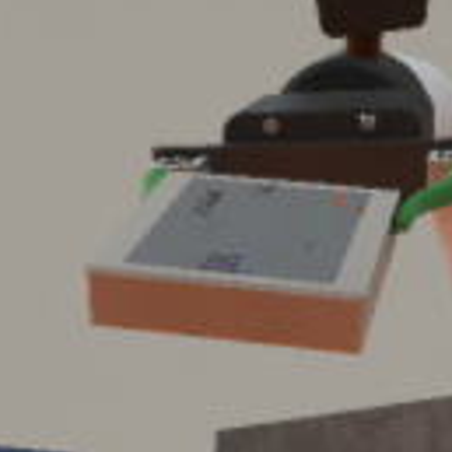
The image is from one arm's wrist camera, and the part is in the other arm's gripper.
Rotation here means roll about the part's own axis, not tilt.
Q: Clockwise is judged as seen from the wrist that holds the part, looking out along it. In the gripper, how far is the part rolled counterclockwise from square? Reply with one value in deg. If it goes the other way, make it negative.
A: 7
